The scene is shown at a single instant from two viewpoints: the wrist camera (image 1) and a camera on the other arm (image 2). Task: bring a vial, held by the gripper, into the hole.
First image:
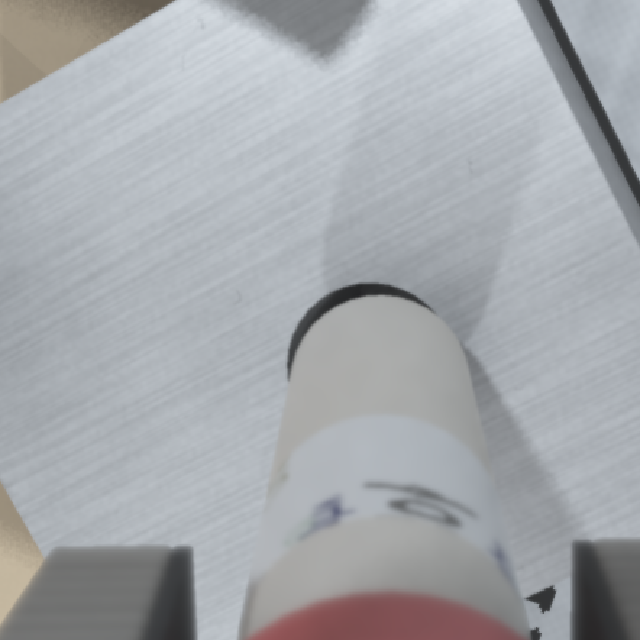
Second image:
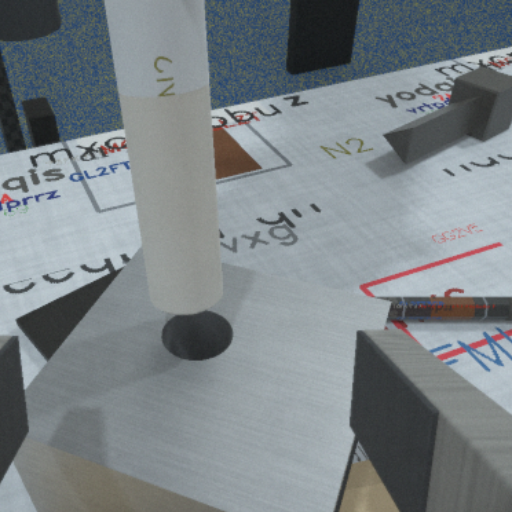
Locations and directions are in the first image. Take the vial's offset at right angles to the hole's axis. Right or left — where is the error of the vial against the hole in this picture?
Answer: Right

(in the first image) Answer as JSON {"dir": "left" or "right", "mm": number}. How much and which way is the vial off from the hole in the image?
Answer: {"dir": "right", "mm": 3}

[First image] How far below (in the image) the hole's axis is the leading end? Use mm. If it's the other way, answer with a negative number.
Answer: -1

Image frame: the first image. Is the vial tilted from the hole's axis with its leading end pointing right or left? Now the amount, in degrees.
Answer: left, 9°

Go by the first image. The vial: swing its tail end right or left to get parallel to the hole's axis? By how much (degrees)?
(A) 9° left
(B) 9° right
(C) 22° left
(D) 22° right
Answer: A

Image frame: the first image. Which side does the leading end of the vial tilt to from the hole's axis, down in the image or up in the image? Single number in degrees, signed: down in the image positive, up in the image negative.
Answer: -4
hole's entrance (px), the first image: (371, 369)
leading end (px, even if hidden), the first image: (380, 382)
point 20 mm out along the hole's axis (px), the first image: (340, 399)
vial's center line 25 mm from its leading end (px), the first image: (381, 443)
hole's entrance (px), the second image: (197, 334)
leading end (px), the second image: (187, 296)
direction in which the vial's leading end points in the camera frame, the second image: [0.09, 0.82, 0.57]
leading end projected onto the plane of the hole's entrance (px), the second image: (189, 329)
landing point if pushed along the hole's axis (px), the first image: (396, 365)

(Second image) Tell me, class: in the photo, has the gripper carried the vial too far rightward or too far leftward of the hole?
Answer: It has carried it too far leftward.
